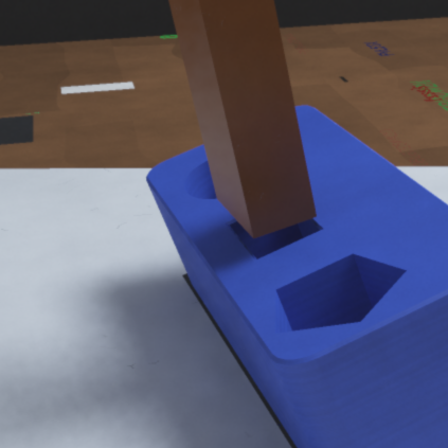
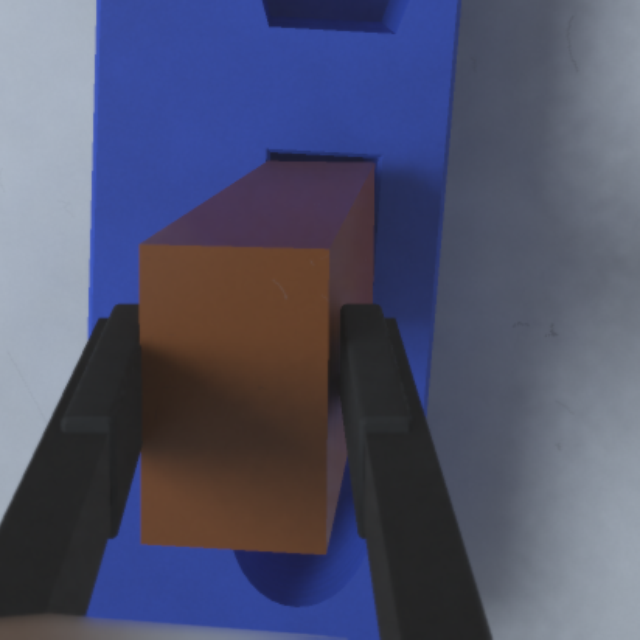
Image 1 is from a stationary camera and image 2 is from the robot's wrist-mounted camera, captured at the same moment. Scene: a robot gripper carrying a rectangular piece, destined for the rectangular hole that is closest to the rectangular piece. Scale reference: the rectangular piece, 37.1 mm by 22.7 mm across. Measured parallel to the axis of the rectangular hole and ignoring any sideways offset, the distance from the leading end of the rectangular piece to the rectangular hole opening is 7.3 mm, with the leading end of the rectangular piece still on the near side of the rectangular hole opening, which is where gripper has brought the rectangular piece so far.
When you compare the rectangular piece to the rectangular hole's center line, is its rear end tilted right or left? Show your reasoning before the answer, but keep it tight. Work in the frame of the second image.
Tip at [320, 248]
50 mm back along its center line: [293, 294]
If it were straight, that would be at [329, 320]
The difference has a component of 35.9 px left
At about 5.83 px/mm, that's 35.9 / 5.83 = 6.2 mm
Its rear end leans asin(6.2 / 50) = 7° that way, so its tip points right
=> left
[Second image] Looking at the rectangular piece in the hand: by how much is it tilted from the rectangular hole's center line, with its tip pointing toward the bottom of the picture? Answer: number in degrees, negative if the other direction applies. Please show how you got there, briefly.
Tip at [320, 248]
50 mm back along its center line: [293, 294]
If it were straight, that would be at [329, 320]
The difference has a component of 24.8 px toward the top of the picture
At about 5.6 px/mm, that's 24.8 / 5.6 = 4.4 mm
Its rear end leans asin(4.4 / 50) = 5° that way, so its tip points toward the bottom of the picture
=> 5
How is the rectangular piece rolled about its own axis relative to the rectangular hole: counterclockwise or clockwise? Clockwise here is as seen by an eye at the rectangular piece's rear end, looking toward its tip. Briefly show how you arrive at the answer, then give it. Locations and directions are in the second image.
Across its tip, its midline runs from [267, 247] to [373, 250]
Matched to the rectangular hole, that would run from [267, 244] to [373, 253]
So it's rolled about 3° counterclockwise
=> counterclockwise
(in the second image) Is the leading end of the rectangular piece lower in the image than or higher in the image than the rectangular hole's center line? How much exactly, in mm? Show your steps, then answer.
Tip at [320, 248], rectangular hole at [319, 240]
Gap along the axis ≈ 7.3 mm
Pushed straight in, it lands at [318, 240]
Its miss has a component of 0.1 px toward the top of the picture
Scale that way ≈ 4.46 px/mm
Offset = 0.1 / 4.46 = 0.0 mm
=> 0.0 mm
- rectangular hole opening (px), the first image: [272, 225]
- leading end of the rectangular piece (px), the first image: [265, 207]
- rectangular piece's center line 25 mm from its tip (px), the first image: [251, 141]
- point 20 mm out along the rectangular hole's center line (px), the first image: [252, 175]
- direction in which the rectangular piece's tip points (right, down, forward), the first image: [0.12, 0.86, 0.49]
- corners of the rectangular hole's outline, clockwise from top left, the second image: [270, 152], [378, 158], [366, 326], [261, 320]
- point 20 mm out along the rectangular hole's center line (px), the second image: [322, 264]
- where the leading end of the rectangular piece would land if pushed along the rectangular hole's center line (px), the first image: [272, 225]
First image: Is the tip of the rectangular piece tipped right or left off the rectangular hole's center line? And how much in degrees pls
left, 8 degrees
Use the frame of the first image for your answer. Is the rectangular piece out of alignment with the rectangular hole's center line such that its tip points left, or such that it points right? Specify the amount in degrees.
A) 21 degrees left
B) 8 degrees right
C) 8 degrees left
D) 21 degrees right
C
